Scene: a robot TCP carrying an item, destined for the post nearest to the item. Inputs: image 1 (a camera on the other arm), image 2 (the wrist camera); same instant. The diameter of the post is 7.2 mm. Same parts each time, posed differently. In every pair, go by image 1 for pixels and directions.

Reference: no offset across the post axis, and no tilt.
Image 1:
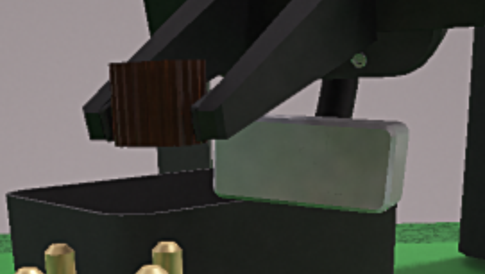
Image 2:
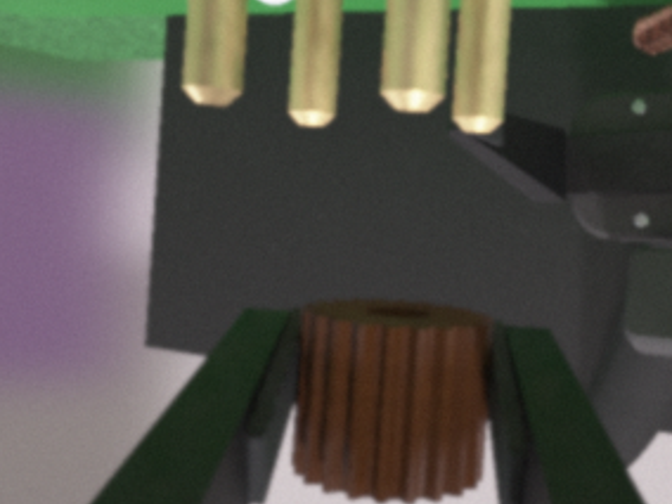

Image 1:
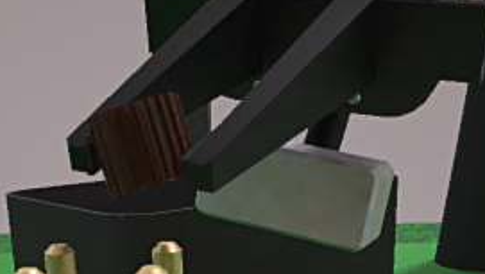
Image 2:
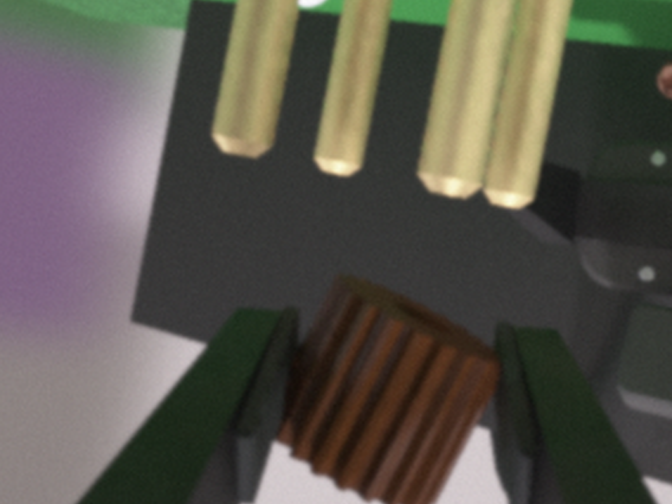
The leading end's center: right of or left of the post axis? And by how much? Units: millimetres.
1.8 mm left

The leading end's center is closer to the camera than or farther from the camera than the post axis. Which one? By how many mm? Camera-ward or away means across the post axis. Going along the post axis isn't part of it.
3.4 mm closer
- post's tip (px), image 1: (166, 243)
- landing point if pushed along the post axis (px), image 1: (159, 245)

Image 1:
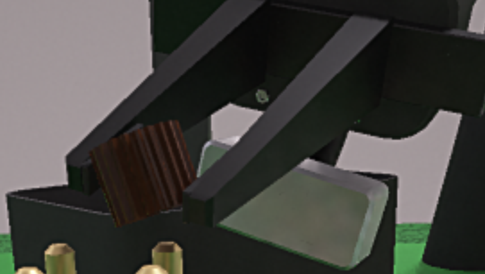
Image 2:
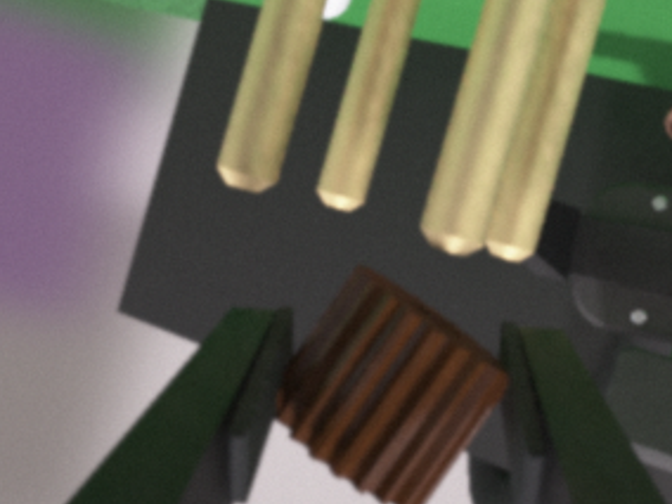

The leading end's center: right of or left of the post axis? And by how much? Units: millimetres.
1.3 mm left

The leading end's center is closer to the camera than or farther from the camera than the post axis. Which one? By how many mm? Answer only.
4.8 mm closer
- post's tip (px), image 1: (166, 243)
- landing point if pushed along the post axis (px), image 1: (161, 247)

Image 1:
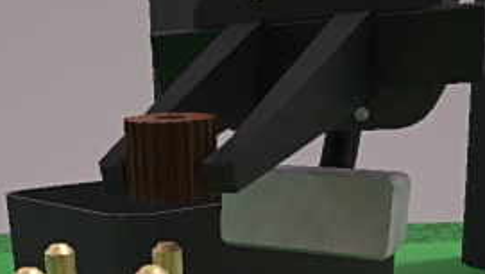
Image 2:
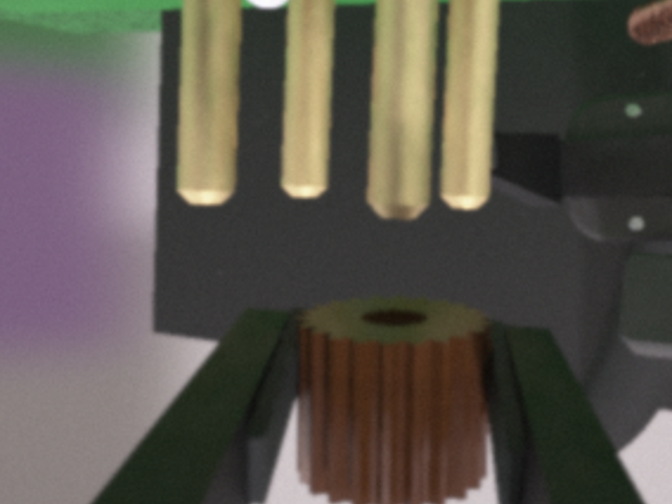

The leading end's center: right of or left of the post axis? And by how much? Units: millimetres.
2.3 mm right

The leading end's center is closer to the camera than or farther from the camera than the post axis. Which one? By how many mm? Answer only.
3.9 mm farther
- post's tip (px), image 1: (166, 243)
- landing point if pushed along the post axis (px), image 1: (175, 239)

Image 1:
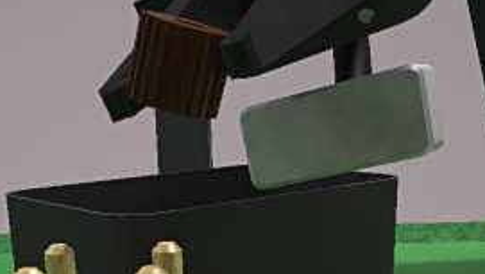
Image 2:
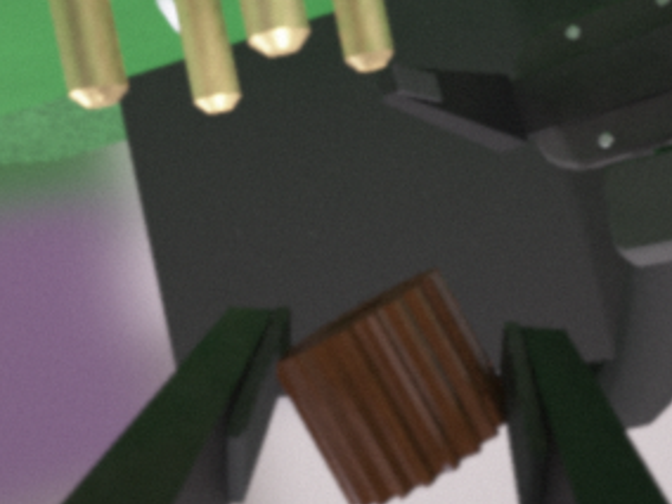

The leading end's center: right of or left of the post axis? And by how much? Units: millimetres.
2.7 mm right

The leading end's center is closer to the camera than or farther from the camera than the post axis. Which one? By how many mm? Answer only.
0.8 mm farther
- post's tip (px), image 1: (166, 243)
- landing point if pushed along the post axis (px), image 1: (177, 241)

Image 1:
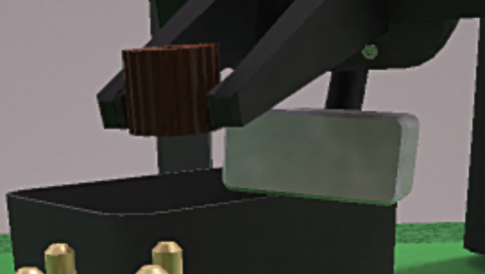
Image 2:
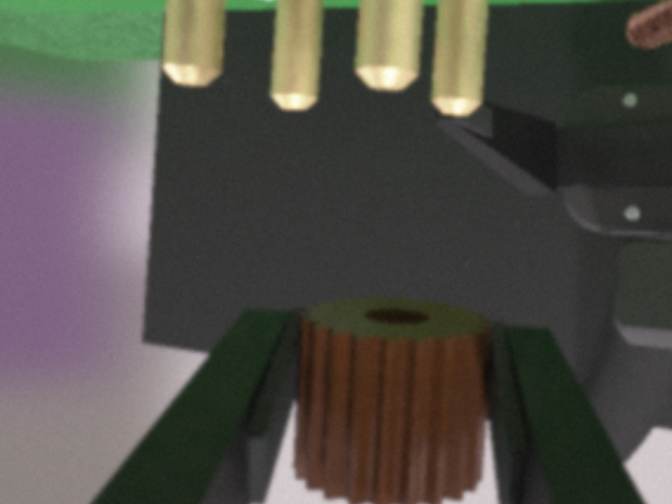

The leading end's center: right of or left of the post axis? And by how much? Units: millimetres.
3.6 mm right

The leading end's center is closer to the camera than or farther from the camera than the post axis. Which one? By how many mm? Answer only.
0.2 mm farther
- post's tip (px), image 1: (166, 243)
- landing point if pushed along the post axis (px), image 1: (181, 242)
